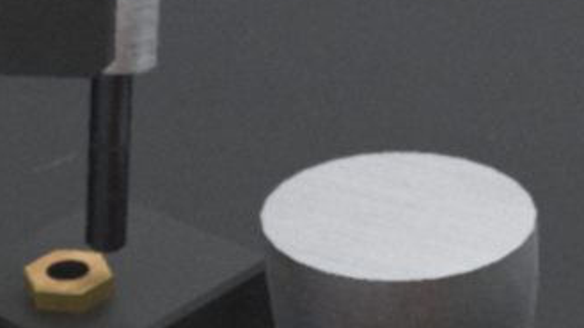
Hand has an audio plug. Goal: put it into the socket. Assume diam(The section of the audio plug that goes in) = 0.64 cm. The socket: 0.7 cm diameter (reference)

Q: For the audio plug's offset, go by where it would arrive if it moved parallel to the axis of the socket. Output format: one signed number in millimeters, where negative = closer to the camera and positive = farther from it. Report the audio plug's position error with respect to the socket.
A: -1.5
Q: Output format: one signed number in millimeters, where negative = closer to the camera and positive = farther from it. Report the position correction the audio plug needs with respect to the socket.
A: 1.5
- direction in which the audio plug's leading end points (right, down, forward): [-0.01, 0.98, 0.19]
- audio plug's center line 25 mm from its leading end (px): (111, 92)
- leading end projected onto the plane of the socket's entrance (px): (107, 271)
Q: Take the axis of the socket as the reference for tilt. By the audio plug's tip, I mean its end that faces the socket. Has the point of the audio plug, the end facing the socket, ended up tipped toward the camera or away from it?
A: Toward the camera
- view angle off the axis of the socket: 61 deg
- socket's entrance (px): (67, 270)
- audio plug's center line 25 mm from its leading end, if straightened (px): (91, 101)
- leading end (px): (105, 248)
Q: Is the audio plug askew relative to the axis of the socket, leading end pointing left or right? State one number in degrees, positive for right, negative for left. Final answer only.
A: -7
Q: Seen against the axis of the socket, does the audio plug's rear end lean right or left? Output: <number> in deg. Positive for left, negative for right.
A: -7
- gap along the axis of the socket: 4.2 mm
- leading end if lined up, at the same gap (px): (65, 246)
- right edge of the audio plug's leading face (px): (119, 248)
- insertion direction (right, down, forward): [0.12, 0.94, 0.31]
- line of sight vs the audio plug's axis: 70 deg
